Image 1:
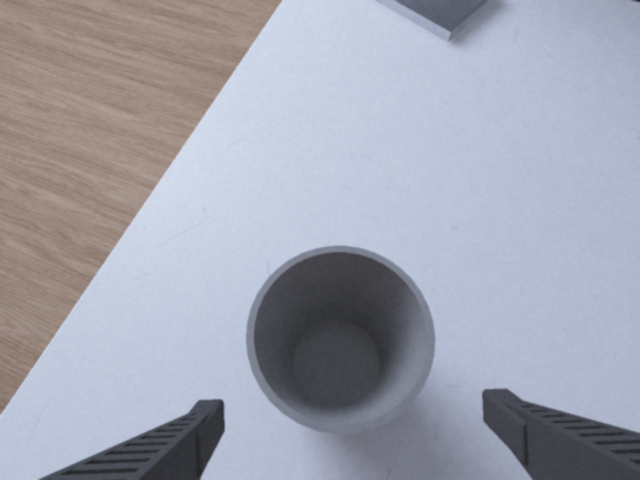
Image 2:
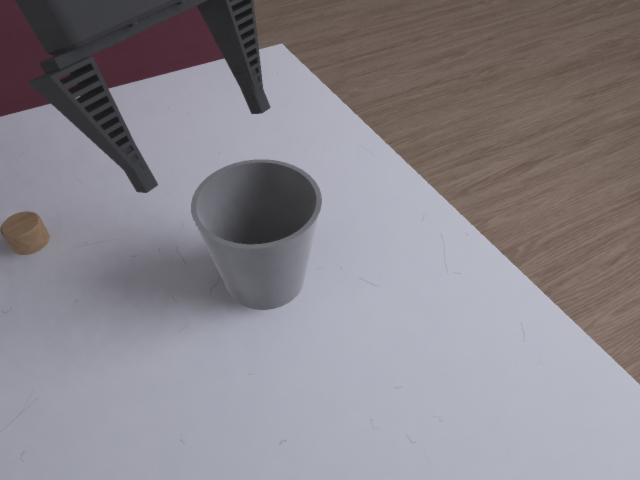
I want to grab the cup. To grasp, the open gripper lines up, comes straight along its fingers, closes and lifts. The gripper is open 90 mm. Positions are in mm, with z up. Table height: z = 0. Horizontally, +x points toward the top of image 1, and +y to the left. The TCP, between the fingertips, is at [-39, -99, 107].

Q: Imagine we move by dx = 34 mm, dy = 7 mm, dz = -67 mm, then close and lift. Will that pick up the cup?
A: Yes.
